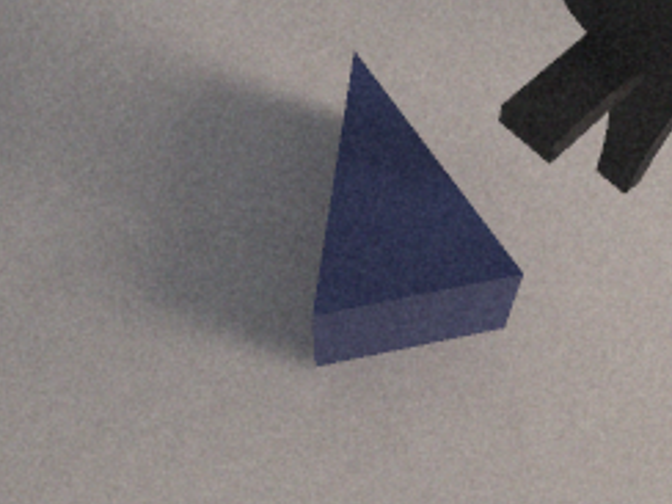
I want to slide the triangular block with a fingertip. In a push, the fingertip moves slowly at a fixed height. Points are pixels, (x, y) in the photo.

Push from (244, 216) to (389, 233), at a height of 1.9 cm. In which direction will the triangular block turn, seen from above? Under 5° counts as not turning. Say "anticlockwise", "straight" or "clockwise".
straight

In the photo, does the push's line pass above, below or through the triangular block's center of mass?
Through it

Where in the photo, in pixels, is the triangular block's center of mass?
(392, 235)

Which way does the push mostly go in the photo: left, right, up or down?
right
